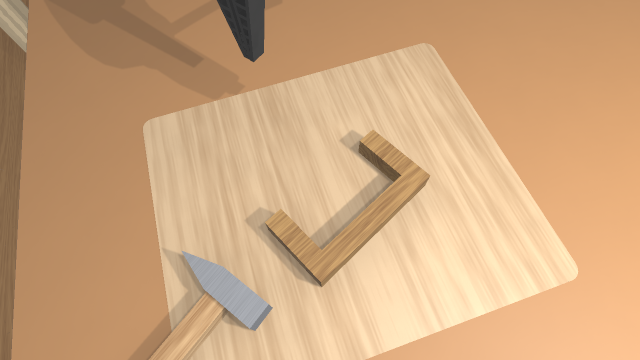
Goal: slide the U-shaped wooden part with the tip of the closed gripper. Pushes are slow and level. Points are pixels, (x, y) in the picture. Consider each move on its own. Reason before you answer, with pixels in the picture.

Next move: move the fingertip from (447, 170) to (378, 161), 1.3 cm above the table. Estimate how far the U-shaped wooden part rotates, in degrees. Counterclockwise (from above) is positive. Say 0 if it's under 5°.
Center of mass: (357, 211)
Looking along the push, its line passes 5.4 cm right of the center of mass.
Pushing on the right turns it counterclockwise.
Answer: 16

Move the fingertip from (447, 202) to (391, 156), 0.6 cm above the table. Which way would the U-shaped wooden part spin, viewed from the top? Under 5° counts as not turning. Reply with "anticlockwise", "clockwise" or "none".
Center of mass: (357, 211)
Looking along the push, its line passes 6.8 cm right of the center of mass.
Pushing on the right turns it counterclockwise.
Answer: anticlockwise

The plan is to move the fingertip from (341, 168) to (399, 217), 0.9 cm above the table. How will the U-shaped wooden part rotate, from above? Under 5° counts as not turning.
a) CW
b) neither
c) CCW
Center of mass: (357, 211)
Looking along the push, its line passes 2.2 cm left of the center of mass.
Pushing on the left turns it clockwise.
Answer: a

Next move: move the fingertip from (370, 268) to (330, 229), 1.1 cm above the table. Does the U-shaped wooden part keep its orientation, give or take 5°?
Center of mass: (357, 211)
Looking along the push, its line passes 3.0 cm left of the center of mass.
Pushing on the left turns it clockwise.
Answer: No.

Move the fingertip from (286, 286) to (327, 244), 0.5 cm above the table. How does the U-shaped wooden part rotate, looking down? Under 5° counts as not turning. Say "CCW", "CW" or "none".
Center of mass: (357, 211)
Looking along the push, its line passes 0.1 cm right of the center of mass.
That leaves almost no lever to turn it.
Answer: none

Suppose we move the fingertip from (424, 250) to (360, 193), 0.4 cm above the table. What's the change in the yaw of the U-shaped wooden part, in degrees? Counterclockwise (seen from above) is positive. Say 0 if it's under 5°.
Center of mass: (357, 211)
Looking along the push, its line passes 1.7 cm right of the center of mass.
Pushing on the right turns it counterclockwise.
Answer: 27

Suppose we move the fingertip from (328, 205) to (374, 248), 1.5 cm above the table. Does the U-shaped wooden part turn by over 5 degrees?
Center of mass: (357, 211)
Looking along the push, its line passes 1.6 cm right of the center of mass.
Pushing on the right turns it counterclockwise.
Answer: Yes.

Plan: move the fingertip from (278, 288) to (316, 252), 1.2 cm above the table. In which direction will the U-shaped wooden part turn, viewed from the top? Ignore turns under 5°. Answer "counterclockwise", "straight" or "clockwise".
Center of mass: (357, 211)
Looking along the push, its line passes 0.2 cm right of the center of mass.
That leaves almost no lever to turn it.
Answer: straight
